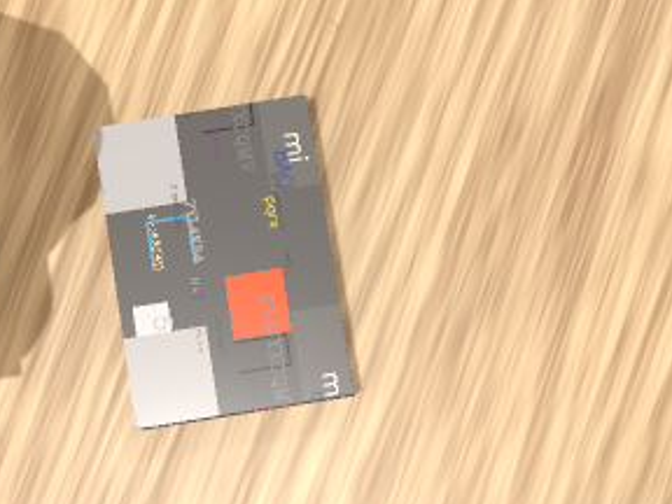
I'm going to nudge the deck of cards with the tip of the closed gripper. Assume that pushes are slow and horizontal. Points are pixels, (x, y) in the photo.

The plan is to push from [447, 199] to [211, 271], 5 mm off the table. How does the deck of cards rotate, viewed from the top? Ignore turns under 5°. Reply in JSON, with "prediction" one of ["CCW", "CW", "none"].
{"prediction": "none"}

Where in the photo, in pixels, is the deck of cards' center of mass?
[224, 262]

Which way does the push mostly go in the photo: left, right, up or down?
left
